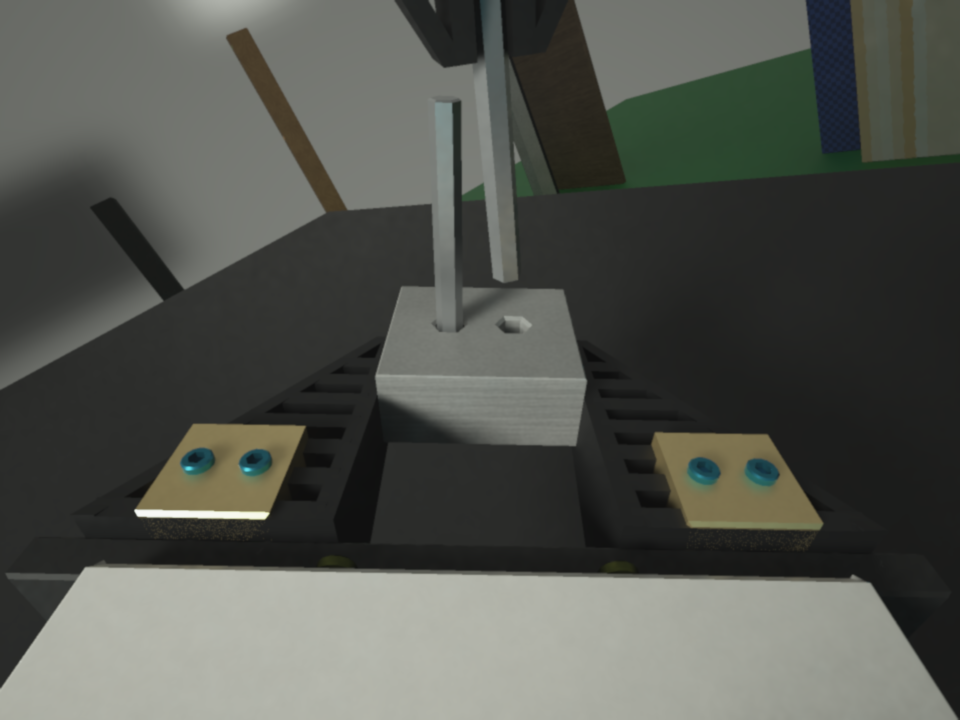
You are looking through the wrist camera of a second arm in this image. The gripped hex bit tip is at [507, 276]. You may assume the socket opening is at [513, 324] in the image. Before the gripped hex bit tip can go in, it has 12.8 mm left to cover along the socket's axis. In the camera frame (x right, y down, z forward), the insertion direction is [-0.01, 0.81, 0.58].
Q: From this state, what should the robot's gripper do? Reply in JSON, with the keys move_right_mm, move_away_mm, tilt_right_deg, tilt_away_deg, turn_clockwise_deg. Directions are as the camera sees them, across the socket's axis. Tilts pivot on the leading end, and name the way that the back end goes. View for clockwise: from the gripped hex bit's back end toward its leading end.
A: {"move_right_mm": 1.6, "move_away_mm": 4.5, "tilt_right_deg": 6, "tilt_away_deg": 3, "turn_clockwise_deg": 14}
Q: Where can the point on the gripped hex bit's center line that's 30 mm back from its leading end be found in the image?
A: [493, 92]
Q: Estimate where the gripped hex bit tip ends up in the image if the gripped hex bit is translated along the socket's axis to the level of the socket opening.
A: [504, 336]
